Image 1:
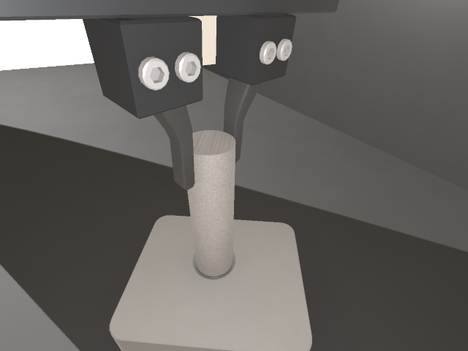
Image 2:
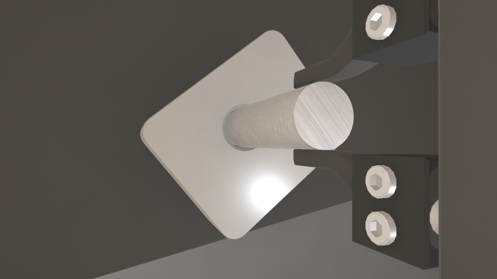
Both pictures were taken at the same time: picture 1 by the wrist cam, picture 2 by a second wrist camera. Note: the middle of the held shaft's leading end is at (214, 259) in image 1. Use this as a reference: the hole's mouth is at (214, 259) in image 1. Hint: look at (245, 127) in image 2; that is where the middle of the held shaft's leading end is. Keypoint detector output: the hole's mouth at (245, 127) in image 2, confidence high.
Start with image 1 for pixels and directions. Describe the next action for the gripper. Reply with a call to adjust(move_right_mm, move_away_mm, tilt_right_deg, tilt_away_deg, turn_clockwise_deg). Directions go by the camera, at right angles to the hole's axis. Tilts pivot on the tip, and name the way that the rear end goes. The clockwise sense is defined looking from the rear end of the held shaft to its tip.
adjust(-0.1, 0.1, 0, 0, 0)
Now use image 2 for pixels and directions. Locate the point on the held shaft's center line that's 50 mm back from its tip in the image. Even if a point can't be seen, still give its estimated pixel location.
(298, 119)
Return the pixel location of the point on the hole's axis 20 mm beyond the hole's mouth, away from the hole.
(261, 125)
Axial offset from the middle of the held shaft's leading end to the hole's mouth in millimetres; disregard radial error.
0 mm
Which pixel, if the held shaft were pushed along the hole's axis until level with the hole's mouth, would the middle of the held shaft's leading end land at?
(245, 127)
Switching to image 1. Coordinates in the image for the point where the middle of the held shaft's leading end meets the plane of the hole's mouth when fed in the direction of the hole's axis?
(214, 259)
